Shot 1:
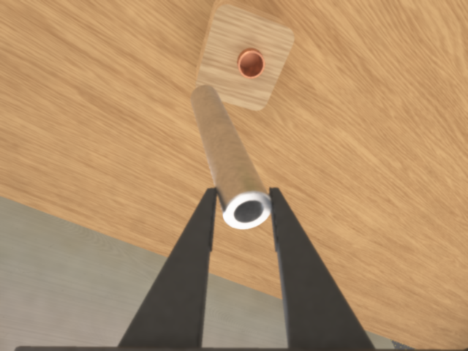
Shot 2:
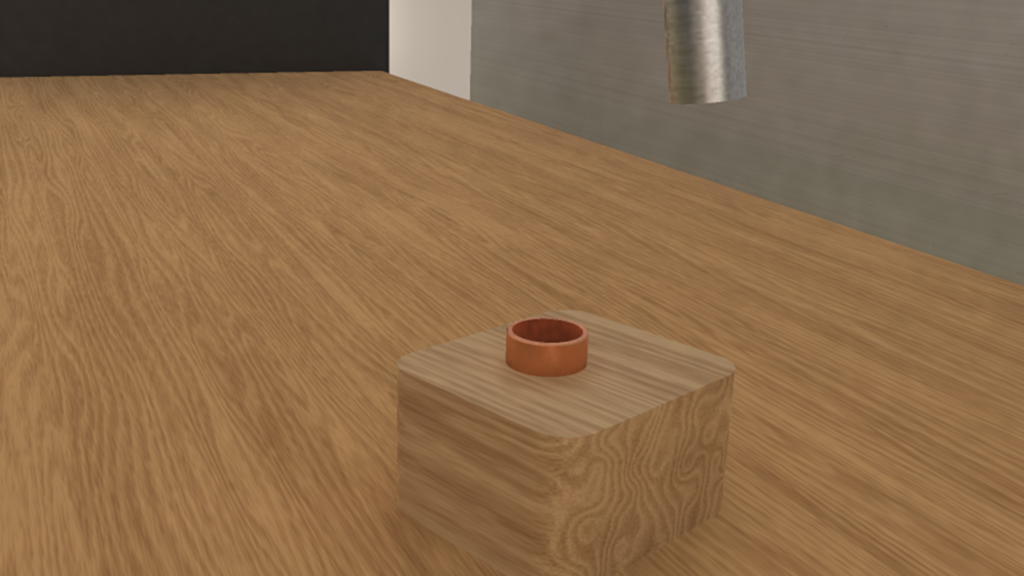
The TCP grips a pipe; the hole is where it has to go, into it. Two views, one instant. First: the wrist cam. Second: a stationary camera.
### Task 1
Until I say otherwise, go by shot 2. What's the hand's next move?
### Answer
Swing the pipe's rear end 8° to the right, pivoting on its tip. Shift the pipe 41.3 mm to the left and 15.3 mm further from the camera. Then push it straight in.
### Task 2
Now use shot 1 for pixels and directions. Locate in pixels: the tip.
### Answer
(204, 98)
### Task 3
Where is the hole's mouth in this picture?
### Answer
(251, 65)
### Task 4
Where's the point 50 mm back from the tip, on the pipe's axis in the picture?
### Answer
(217, 132)
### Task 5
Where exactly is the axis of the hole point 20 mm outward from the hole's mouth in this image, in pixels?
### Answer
(254, 72)
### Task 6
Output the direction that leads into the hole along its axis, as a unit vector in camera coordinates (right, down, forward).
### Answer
[-0.09, -0.62, 0.78]
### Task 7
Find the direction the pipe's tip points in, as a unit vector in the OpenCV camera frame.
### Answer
[-0.23, -0.59, 0.78]
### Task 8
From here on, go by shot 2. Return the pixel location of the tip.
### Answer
(707, 98)
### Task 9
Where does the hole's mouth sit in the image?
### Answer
(547, 330)
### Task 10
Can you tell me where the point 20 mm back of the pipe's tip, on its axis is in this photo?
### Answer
(703, 22)
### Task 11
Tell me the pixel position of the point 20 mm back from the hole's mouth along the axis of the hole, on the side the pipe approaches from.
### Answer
(550, 268)
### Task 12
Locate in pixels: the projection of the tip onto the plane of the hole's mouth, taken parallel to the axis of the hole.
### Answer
(685, 357)
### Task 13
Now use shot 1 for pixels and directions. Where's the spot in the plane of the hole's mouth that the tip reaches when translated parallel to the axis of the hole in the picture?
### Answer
(204, 65)
